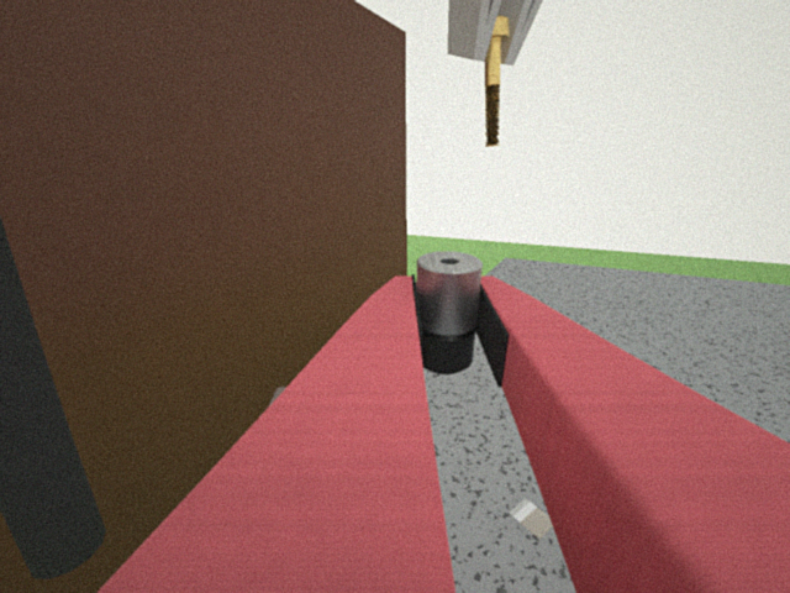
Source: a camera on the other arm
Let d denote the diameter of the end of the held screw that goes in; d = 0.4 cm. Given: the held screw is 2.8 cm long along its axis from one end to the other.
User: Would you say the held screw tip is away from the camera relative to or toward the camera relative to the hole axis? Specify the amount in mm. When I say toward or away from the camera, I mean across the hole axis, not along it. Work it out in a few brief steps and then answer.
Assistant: Tip at (492, 146), hole at (449, 260)
Gap along the axis ≈ 27.5 mm
Pushed straight in, it lands at (481, 248)
Its miss has a component of 13.9 px away from the camera
Scale that way ≈ 1.12 px/mm
Offset = 13.9 / 1.12 = 12.4 mm
So: away, 12.4 mm
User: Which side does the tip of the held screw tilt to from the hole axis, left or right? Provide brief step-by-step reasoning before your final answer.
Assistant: Tip at (492, 146)
20 mm back along its center line: (492, 57)
If it were straight, that would be at (501, 55)
The difference has a component of 8.4 px left
At about 4.3 px/mm, that's 8.4 / 4.3 = 2.0 mm
Its tail end leans asin(2.0 / 20) = 6° that way, so its tip points right
So: right
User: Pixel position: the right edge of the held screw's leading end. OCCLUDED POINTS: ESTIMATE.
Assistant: (500, 145)
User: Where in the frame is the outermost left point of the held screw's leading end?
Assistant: (484, 147)
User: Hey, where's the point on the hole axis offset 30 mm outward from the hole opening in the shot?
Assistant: (457, 137)
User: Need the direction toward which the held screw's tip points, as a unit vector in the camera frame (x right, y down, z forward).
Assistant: [0.08, 0.94, 0.32]
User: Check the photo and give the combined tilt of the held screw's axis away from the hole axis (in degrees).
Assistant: 7°
